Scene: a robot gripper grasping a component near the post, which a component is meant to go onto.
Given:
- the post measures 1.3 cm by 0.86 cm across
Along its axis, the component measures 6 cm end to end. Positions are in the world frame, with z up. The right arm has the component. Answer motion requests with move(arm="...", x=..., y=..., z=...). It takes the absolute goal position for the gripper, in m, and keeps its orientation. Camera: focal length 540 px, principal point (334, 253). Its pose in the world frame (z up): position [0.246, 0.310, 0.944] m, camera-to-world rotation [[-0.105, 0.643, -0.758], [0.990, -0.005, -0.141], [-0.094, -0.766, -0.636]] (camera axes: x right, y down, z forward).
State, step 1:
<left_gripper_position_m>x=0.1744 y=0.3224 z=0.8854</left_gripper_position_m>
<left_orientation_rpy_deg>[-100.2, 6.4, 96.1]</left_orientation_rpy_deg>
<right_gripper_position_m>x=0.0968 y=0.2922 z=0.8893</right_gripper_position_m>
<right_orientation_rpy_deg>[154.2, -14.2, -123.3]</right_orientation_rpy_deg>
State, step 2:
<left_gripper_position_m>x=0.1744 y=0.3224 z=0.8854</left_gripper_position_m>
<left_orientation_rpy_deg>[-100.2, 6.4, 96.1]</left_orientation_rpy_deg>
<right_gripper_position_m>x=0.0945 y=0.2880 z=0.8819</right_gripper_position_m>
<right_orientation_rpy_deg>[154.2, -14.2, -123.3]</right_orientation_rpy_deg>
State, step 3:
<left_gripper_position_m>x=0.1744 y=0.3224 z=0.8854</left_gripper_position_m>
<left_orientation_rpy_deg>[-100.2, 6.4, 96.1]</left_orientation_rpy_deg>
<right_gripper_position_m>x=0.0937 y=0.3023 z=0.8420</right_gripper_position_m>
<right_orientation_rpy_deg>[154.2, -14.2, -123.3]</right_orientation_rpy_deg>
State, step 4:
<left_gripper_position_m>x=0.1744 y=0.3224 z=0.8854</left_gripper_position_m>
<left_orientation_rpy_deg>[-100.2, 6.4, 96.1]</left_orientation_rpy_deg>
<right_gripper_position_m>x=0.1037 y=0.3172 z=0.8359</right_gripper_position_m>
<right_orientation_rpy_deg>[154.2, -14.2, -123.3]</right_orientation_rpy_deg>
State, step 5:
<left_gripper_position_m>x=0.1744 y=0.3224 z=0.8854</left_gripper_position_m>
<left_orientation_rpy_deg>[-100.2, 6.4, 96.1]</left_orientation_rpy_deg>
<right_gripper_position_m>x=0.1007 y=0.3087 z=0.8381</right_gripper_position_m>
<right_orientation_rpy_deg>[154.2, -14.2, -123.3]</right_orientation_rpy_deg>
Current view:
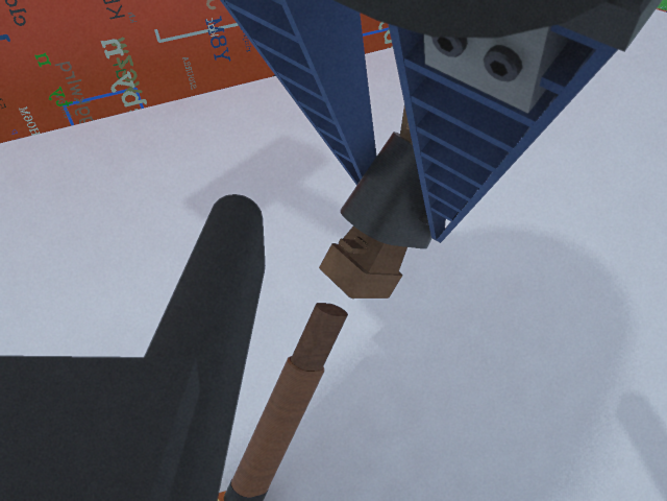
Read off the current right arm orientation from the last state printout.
[154.2, -14.2, -123.3]
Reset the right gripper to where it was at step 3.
move(arm="right", x=0.0937, y=0.3023, z=0.8420)
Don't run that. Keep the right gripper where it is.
move(arm="right", x=0.1007, y=0.3087, z=0.8381)
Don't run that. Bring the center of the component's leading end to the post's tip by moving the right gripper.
move(arm="right", x=0.1067, y=0.3012, z=0.8318)
